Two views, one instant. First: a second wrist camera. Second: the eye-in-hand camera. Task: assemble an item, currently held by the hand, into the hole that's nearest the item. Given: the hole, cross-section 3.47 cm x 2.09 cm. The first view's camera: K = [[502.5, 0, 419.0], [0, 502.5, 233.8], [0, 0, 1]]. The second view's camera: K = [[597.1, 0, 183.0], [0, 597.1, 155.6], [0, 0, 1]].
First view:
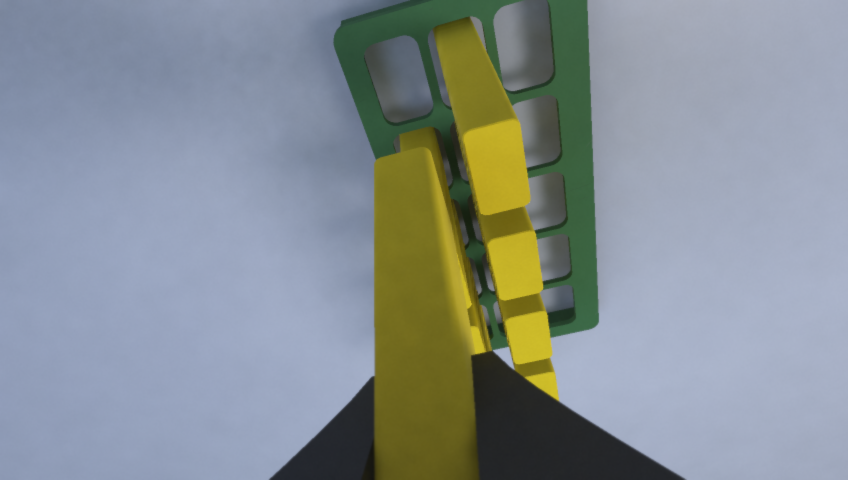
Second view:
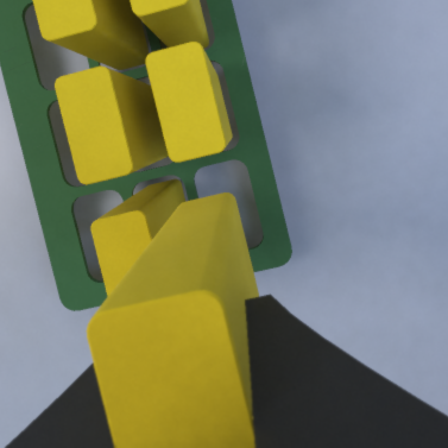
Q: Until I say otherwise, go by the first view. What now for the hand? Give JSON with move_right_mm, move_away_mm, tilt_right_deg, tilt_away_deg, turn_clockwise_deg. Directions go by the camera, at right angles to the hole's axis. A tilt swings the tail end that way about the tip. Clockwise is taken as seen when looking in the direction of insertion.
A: {"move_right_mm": -0.8, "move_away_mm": 0.6, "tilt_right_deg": 0, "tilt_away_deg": 0, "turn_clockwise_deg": 0}
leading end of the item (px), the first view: (414, 196)
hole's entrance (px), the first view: (400, 83)
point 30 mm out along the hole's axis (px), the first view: (403, 119)
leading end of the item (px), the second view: (218, 252)
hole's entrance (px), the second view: (228, 207)
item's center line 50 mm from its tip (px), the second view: (205, 316)
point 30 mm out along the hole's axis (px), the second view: (226, 220)
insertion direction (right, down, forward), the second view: [0.10, -0.06, 0.99]
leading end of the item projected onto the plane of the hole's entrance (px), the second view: (226, 209)
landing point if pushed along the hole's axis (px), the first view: (402, 81)
